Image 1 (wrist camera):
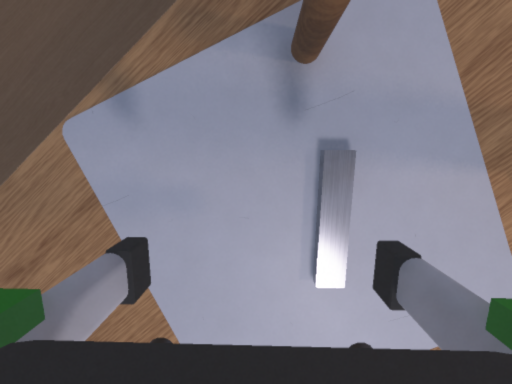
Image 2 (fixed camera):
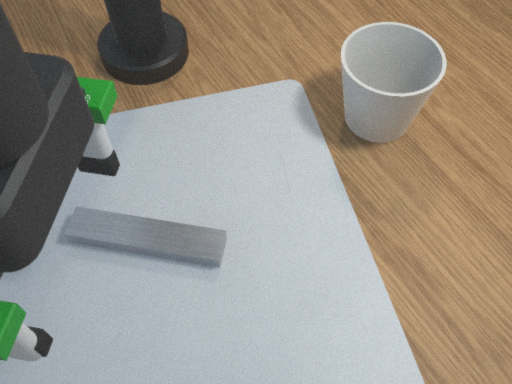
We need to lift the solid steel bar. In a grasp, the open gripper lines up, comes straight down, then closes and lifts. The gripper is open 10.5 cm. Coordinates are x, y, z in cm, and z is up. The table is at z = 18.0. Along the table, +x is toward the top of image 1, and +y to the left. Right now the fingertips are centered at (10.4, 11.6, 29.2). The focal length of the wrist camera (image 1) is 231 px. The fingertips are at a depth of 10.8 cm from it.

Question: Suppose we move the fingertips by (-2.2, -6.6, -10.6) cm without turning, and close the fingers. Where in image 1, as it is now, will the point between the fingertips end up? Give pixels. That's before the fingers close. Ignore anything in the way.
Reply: (332, 232)

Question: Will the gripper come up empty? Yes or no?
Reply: No
